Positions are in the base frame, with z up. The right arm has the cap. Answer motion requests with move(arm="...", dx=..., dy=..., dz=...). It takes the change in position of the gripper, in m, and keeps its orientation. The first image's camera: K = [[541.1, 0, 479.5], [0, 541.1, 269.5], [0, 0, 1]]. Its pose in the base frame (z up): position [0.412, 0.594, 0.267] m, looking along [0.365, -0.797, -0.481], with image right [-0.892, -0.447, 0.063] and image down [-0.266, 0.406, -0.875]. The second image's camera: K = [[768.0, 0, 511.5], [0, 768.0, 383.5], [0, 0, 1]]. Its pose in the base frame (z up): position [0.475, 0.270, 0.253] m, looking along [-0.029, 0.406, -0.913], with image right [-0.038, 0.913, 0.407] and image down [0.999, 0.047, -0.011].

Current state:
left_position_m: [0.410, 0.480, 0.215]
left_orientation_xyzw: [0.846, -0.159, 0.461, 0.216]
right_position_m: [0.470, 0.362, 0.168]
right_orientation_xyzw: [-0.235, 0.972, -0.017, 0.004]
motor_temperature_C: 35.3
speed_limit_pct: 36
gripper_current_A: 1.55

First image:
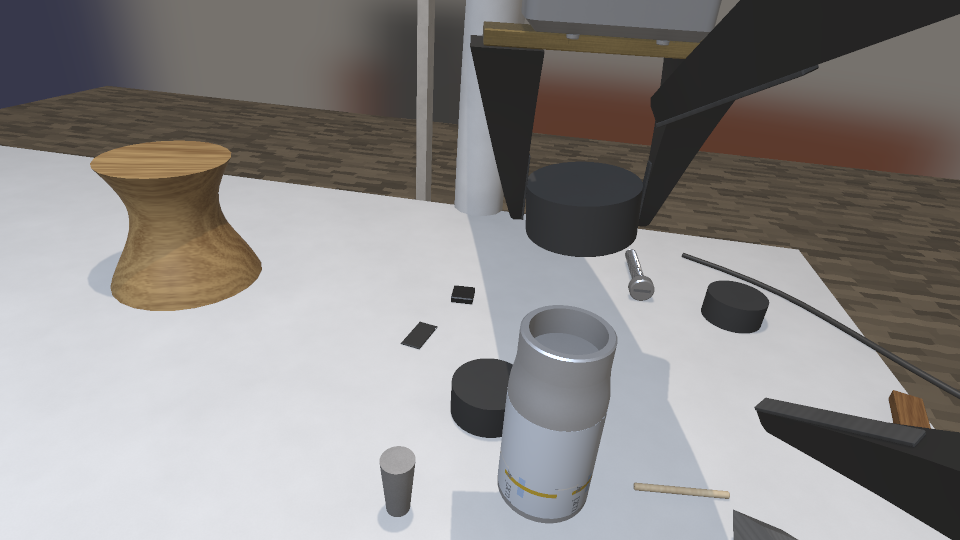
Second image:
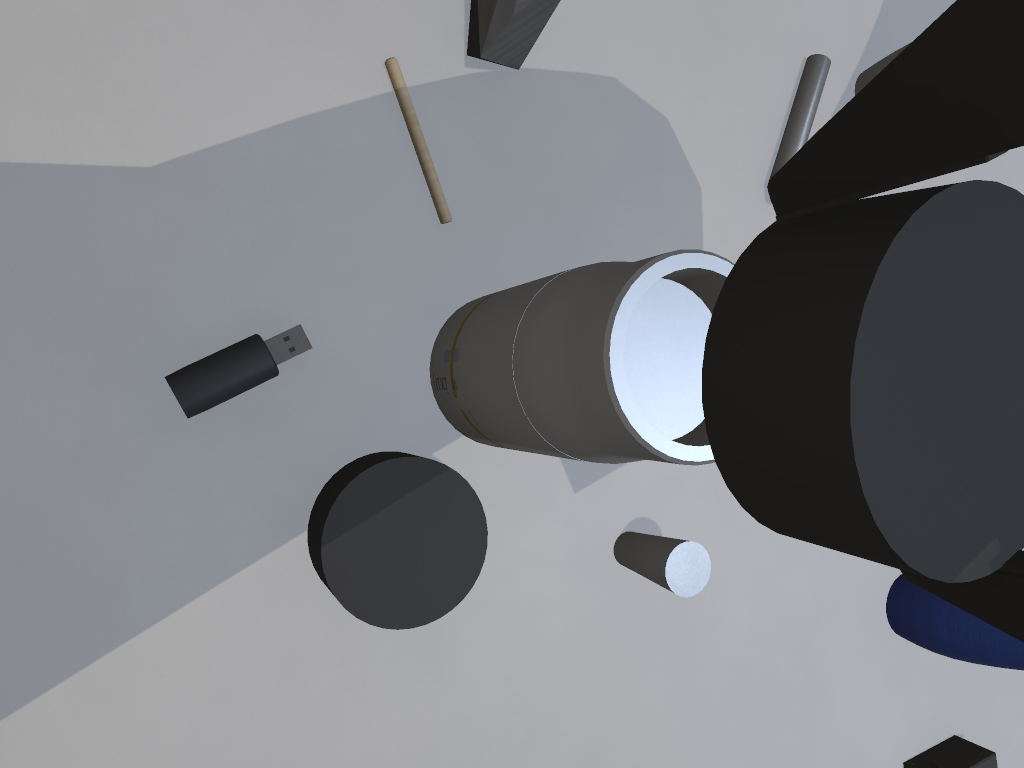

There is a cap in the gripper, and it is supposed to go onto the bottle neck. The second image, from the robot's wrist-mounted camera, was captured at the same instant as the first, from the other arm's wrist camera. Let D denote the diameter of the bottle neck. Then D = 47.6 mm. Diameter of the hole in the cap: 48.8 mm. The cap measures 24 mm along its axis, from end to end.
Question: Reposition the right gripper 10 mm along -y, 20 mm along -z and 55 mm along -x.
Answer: move(arm="right", dx=-0.055, dy=-0.010, dz=-0.020)
